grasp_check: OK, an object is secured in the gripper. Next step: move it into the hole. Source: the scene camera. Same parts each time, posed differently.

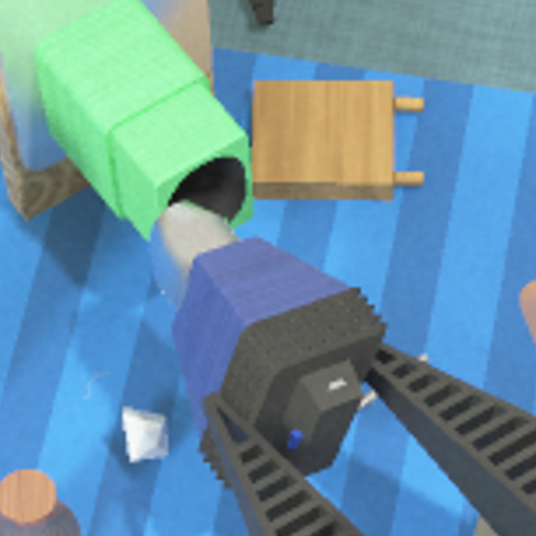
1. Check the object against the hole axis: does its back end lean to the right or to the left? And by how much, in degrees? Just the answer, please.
Left, 3°
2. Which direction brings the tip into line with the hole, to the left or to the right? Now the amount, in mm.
Right, 12.1 mm
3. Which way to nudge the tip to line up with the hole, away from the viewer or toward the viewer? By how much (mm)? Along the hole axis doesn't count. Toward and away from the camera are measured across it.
Away, 18.4 mm
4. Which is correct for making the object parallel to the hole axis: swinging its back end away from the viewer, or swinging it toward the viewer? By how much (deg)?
Toward, 2°
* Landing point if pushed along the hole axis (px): (152, 202)

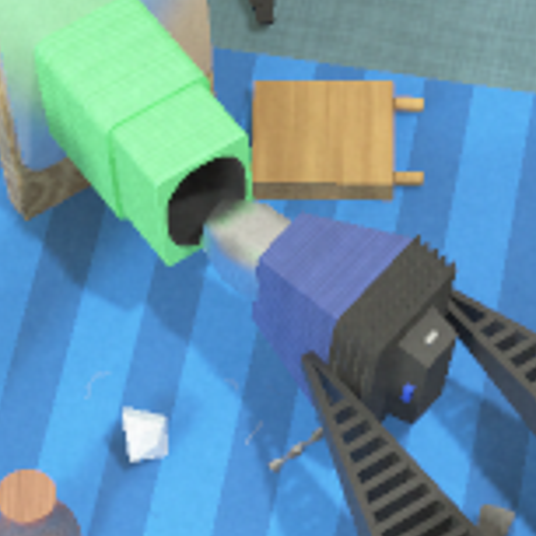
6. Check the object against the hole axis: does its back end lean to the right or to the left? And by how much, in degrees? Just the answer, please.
Right, 13°
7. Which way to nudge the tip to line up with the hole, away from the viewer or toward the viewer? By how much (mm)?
Toward, 5.2 mm
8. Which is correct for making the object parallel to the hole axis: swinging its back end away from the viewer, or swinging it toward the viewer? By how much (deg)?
Toward, 11°
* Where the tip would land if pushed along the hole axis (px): (208, 213)

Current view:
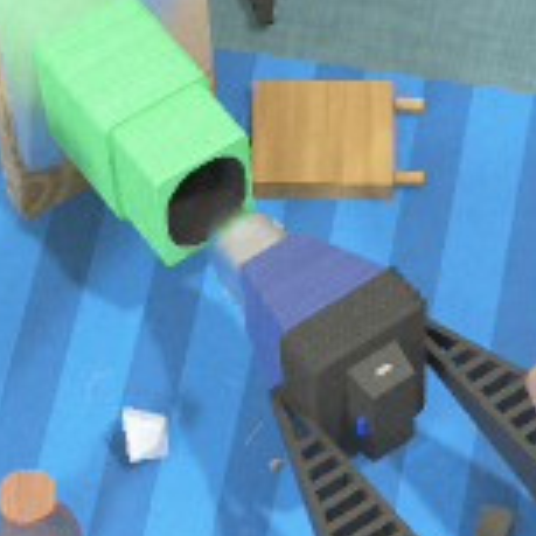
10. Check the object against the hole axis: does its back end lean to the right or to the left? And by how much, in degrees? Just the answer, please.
Right, 1°
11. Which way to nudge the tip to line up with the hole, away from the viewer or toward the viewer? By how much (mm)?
Toward, 2.0 mm
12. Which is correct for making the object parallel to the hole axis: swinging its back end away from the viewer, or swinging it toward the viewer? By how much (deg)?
Away, 1°
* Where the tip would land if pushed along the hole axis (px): (207, 206)
